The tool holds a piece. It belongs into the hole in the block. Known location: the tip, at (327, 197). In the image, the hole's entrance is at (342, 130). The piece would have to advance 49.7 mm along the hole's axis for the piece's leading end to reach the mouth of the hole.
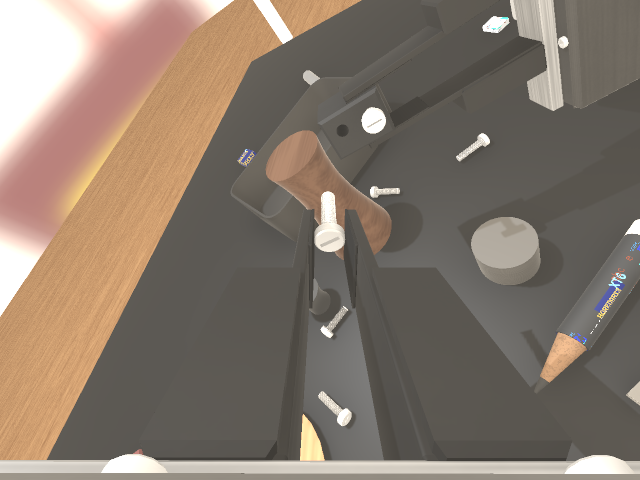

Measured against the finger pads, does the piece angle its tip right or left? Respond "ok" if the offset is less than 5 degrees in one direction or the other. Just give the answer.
ok
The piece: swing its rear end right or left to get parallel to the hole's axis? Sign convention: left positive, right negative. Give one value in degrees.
0.4
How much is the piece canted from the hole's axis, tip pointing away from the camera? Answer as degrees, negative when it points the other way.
-0.2
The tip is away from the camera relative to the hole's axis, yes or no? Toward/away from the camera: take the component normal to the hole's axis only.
Yes
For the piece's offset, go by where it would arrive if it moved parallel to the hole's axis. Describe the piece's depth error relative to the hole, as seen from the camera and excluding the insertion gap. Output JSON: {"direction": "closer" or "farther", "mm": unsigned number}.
{"direction": "farther", "mm": 7.2}
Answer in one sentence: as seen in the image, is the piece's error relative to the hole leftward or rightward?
Its error is leftward.
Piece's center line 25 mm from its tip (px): (329, 235)
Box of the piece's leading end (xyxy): [321, 191, 334, 202]
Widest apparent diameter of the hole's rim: 13 px
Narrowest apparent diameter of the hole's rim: 12 px
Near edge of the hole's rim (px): (342, 124)
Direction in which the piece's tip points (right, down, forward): [0.00, -0.67, 0.74]
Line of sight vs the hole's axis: 23.4 degrees
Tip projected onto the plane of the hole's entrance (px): (326, 145)
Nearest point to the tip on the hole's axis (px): (348, 180)
